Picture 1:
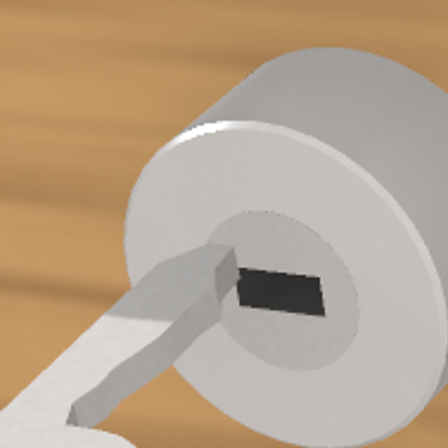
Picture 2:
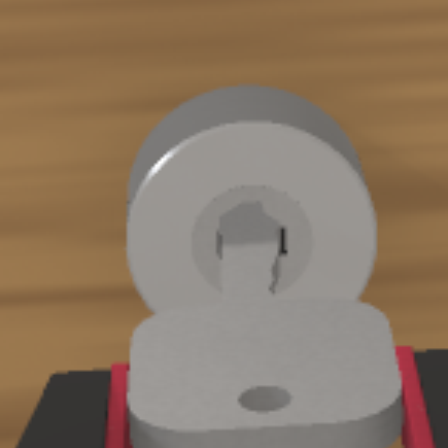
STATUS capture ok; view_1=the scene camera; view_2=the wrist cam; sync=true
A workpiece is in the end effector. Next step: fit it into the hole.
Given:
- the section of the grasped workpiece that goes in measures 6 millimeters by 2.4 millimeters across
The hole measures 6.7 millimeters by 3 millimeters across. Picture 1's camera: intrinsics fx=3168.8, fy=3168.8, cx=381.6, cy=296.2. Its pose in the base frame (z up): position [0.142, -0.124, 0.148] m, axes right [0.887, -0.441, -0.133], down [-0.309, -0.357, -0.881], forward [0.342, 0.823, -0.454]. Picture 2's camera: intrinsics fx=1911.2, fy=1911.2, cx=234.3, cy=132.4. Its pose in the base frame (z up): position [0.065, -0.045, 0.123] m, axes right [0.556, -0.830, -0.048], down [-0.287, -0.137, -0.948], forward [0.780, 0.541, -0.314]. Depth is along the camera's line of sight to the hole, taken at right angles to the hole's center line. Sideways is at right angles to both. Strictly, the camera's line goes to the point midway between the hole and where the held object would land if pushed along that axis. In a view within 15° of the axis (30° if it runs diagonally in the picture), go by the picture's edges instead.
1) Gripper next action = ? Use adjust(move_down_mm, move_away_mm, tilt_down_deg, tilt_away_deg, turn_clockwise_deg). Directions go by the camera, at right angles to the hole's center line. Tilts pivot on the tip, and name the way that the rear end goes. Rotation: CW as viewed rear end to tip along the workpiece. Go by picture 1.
adjust(3.9, 3.4, -1, -3, 1)
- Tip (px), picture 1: (225, 260)
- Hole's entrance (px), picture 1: (279, 291)
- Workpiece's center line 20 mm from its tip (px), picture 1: (56, 423)
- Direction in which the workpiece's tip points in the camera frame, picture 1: [0.47, -0.50, 0.73]
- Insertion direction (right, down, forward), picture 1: [0.46, -0.46, 0.76]
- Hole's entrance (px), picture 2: (252, 242)
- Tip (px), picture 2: (251, 213)
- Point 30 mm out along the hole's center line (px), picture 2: (268, 375)
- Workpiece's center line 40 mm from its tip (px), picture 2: (266, 426)
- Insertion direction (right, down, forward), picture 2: [-0.04, -0.31, 0.95]
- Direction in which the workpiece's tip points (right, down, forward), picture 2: [-0.02, -0.36, 0.93]
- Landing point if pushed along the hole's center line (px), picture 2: (249, 193)
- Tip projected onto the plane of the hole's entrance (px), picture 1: (267, 222)
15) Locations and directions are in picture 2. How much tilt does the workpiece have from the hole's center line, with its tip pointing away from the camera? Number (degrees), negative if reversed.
-3
